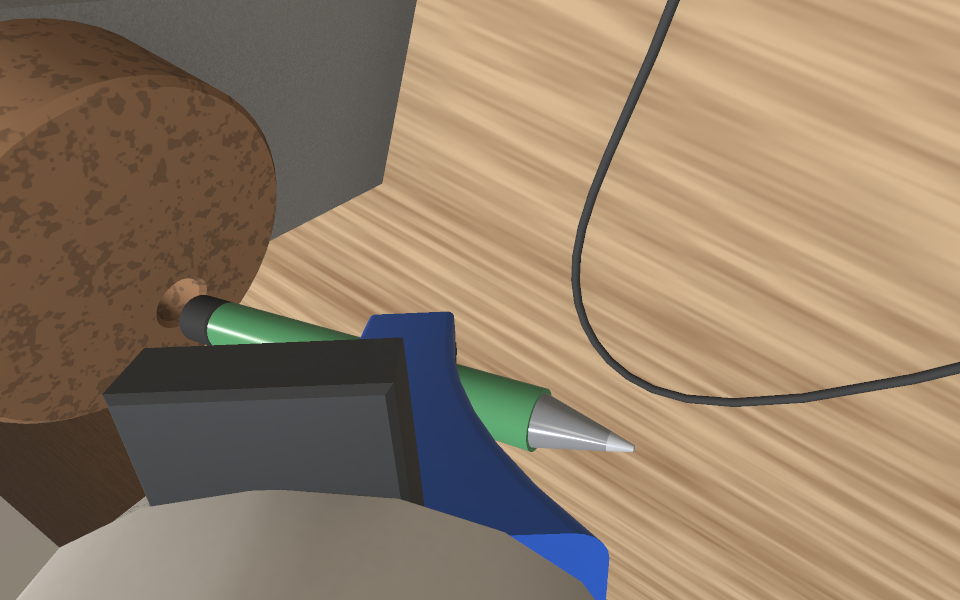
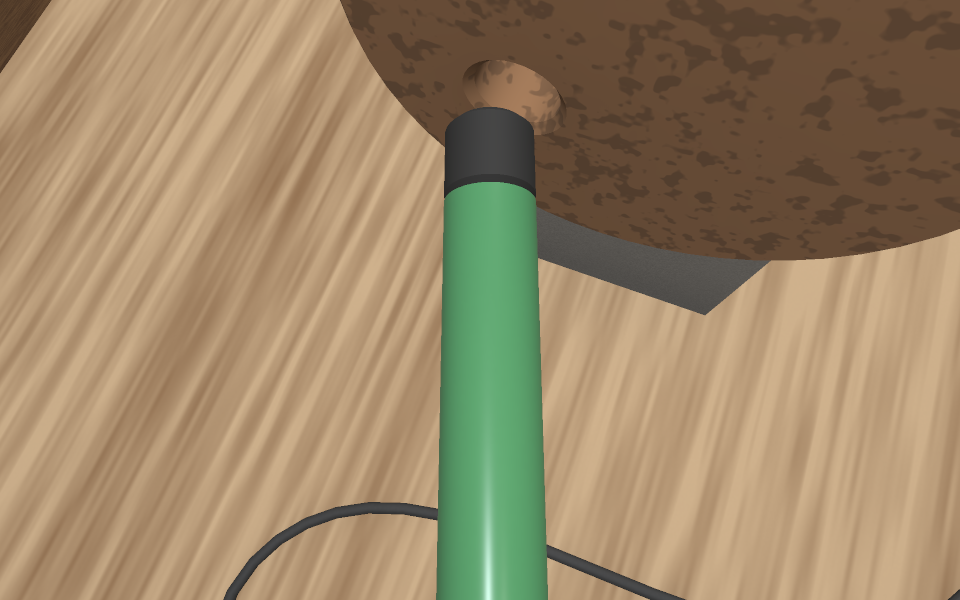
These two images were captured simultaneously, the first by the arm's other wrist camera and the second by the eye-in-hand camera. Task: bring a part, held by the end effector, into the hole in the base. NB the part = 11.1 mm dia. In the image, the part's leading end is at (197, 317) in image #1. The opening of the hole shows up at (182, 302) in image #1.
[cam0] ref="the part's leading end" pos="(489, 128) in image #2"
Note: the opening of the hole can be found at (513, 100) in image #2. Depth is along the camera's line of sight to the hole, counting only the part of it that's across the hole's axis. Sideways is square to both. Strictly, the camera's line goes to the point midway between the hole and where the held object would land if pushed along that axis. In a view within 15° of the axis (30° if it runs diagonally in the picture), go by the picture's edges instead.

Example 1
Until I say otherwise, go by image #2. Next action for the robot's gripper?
Swing the part's tail end 21° left and 5° away from the camera, pivoting on its leading end. Shift the part 1 mm right. Then push it straight in.
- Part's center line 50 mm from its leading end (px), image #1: (366, 367)
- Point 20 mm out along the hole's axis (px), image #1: (245, 345)
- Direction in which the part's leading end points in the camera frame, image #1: [-0.88, -0.19, 0.44]
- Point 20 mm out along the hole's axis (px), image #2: (455, 237)
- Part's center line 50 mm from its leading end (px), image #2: (491, 562)
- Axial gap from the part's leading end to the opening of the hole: 5 mm
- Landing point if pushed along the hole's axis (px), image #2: (503, 97)
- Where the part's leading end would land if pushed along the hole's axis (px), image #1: (182, 306)
